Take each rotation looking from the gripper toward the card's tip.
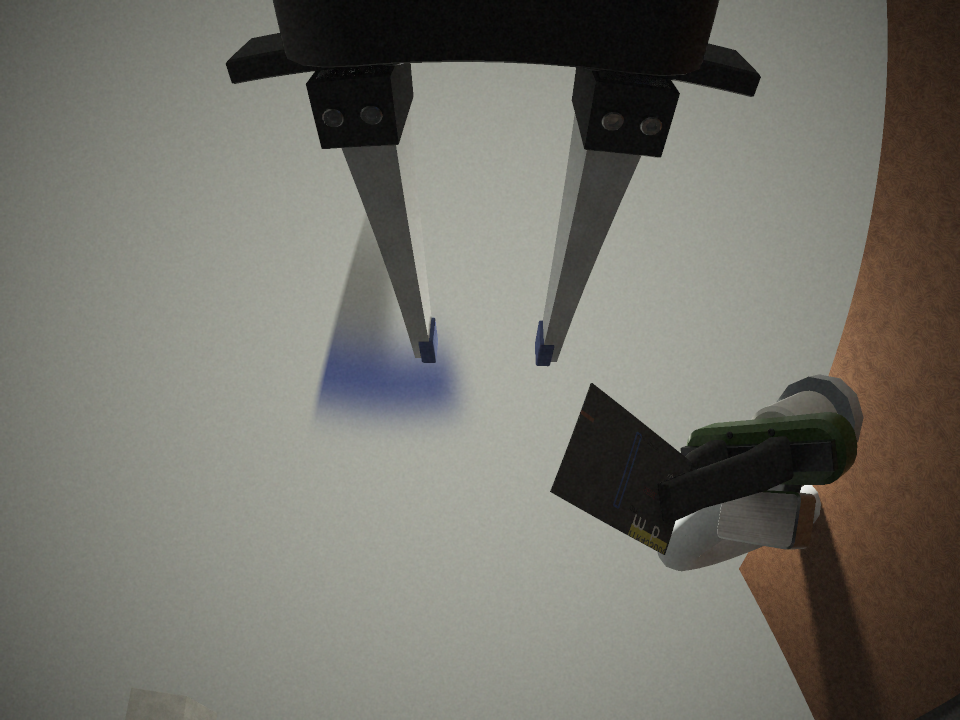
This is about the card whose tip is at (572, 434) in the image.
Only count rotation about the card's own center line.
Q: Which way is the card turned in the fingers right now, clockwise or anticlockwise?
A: Clockwise
